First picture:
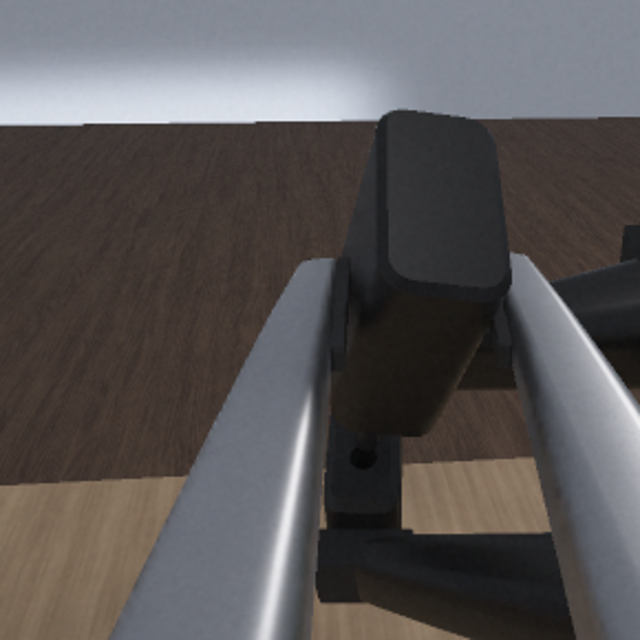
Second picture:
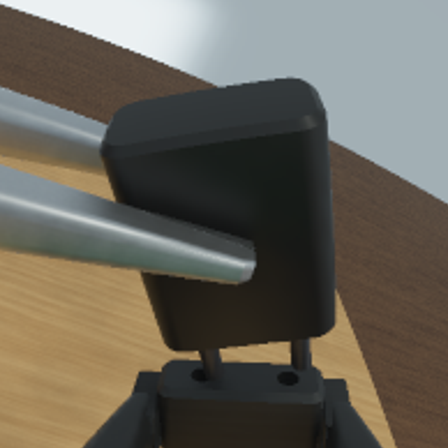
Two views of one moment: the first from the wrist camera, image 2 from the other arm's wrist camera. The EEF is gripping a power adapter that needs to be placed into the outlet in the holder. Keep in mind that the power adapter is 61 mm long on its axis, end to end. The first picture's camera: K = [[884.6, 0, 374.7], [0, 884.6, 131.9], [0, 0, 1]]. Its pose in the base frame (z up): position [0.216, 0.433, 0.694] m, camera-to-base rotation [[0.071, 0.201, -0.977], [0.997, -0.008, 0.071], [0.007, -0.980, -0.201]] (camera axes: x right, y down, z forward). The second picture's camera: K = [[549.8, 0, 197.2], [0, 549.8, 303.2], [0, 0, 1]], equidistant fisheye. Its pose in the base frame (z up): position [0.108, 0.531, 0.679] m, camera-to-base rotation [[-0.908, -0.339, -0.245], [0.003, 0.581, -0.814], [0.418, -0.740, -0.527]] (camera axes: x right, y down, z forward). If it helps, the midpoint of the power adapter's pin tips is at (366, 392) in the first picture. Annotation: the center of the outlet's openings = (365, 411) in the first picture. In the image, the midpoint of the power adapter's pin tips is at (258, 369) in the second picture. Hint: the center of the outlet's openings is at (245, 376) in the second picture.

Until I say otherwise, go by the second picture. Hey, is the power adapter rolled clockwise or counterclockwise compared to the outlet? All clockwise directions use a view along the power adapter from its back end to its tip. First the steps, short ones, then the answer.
Across its tip, its midline runs from (205, 375) to (311, 363)
Matched to the outlet, that would run from (206, 372) to (311, 365)
So it's rolled about 3° counterclockwise
So: Counterclockwise
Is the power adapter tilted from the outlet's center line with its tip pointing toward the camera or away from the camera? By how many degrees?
Away, 13°
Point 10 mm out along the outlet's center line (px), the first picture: (363, 378)
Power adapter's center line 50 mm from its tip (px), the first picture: (425, 236)
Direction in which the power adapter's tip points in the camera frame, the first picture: [-0.18, 0.67, 0.72]
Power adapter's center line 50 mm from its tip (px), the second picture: (221, 168)
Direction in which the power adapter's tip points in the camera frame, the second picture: [0.19, 0.71, 0.68]
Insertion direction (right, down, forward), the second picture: [0.02, 0.85, 0.52]
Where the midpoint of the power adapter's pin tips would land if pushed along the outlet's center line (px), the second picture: (257, 377)
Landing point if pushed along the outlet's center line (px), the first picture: (366, 398)
